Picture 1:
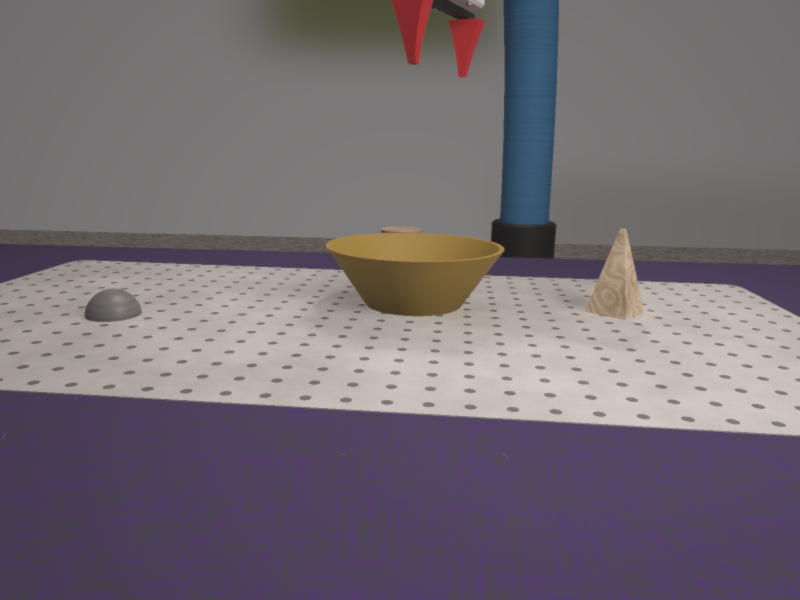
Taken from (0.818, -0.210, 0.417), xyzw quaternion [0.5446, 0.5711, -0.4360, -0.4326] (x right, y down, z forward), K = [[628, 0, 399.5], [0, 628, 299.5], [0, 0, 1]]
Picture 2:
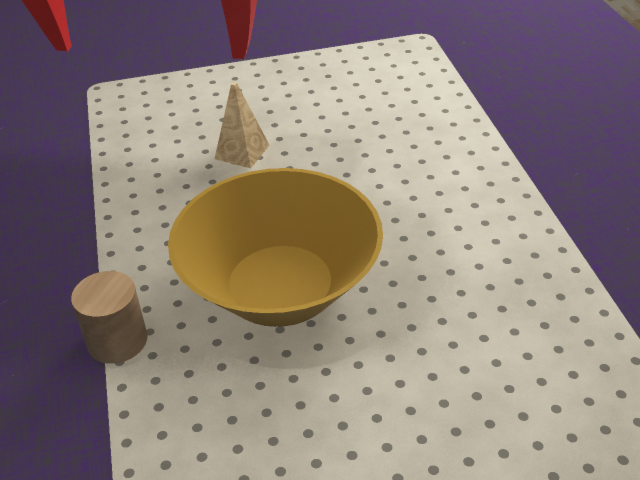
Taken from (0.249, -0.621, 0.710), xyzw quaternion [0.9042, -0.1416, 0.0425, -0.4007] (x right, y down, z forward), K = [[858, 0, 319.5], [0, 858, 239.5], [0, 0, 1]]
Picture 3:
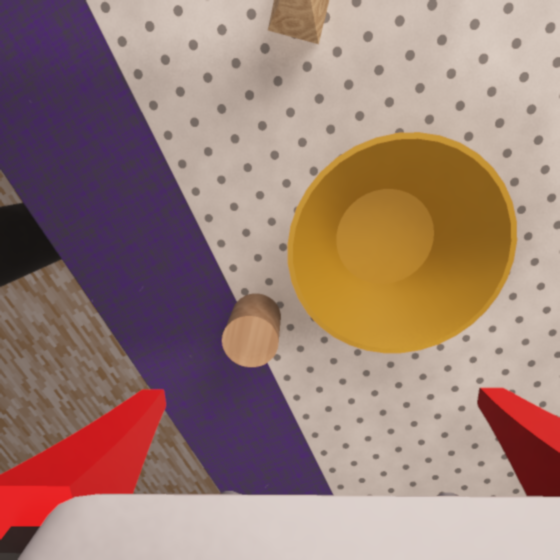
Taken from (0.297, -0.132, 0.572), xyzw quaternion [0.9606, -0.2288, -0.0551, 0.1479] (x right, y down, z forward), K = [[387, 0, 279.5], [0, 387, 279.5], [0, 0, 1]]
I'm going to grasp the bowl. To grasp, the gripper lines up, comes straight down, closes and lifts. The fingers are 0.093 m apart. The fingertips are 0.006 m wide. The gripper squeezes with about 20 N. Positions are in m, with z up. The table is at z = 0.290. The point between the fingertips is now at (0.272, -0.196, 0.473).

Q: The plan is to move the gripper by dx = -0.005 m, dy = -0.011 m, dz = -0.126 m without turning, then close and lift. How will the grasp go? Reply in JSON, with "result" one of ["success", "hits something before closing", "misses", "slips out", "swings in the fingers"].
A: {"result": "misses"}

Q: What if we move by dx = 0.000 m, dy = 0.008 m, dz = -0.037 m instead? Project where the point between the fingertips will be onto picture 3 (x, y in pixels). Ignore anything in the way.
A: (304, 323)

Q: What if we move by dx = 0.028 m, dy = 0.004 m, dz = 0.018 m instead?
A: (422, 385)
